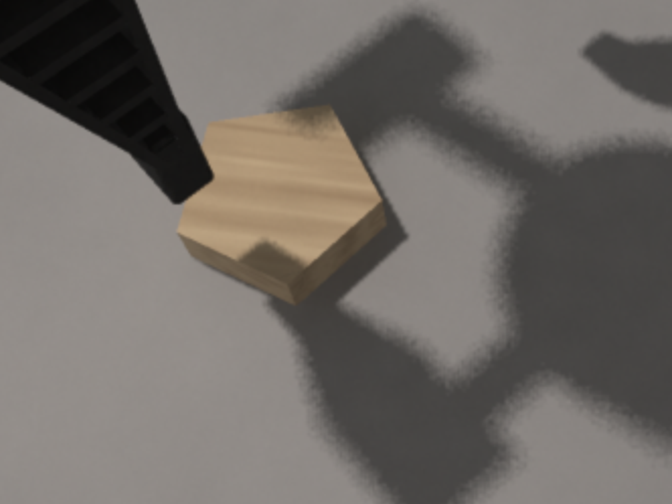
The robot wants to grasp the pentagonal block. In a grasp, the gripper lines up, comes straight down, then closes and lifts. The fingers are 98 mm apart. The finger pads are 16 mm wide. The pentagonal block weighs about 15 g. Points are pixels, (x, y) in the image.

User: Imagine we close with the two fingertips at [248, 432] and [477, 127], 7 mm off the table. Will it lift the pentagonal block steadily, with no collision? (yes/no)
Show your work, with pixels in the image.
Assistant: Way in: clear.
The fingers overlap it by 8 mm from their tips.
They only catch its edge, so the first finger pushes it aside.
Answer: no
